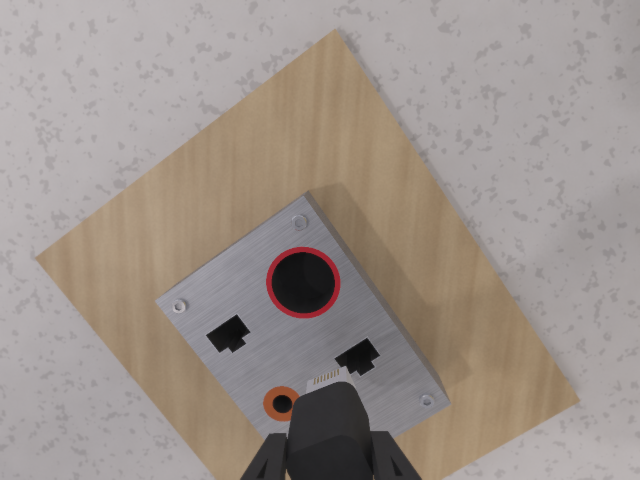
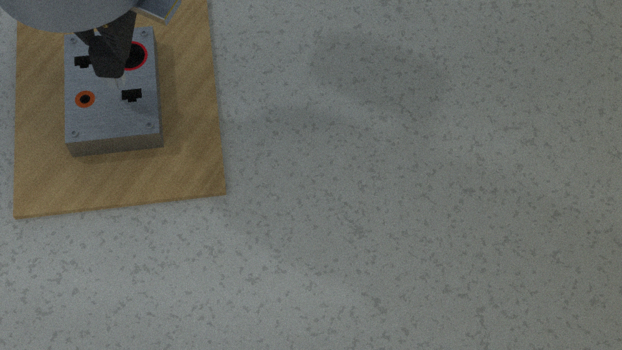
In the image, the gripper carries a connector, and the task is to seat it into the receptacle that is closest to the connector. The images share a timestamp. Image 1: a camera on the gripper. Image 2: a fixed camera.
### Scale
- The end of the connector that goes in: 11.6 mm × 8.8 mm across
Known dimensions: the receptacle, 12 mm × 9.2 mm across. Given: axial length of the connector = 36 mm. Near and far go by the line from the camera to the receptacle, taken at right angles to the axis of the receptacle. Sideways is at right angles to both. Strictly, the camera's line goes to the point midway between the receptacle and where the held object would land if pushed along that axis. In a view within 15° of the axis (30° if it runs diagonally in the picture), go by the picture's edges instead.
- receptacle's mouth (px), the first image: [357, 357]
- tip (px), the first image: [331, 383]
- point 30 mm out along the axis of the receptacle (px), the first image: [361, 413]
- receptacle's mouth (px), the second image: [131, 94]
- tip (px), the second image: [115, 81]
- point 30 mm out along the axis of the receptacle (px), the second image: [122, 66]
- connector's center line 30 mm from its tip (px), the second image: [105, 52]
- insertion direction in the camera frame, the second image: [-0.02, 0.44, 0.90]
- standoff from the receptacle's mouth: 11.6 mm
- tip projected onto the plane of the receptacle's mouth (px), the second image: [119, 92]
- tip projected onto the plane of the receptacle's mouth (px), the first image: [332, 363]

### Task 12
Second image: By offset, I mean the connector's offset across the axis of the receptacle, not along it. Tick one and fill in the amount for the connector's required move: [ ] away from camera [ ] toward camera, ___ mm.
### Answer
Toward camera, 4.1 mm

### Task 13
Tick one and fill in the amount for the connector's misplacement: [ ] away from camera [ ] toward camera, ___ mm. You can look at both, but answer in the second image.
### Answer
Away from camera, 4.1 mm

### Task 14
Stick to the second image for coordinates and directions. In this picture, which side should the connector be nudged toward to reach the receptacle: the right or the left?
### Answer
It should be nudged toward the right.

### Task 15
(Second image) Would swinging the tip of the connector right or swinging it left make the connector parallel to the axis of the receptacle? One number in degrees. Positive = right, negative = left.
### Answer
1

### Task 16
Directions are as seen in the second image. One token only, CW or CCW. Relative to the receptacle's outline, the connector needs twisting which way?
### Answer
CCW

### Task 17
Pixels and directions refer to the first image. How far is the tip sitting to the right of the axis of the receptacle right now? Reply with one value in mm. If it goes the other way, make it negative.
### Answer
-7.6

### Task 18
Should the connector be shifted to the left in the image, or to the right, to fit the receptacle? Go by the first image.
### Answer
It should be shifted to the right.

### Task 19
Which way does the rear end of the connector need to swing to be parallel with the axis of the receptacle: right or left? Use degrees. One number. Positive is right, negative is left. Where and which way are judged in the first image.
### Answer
-1
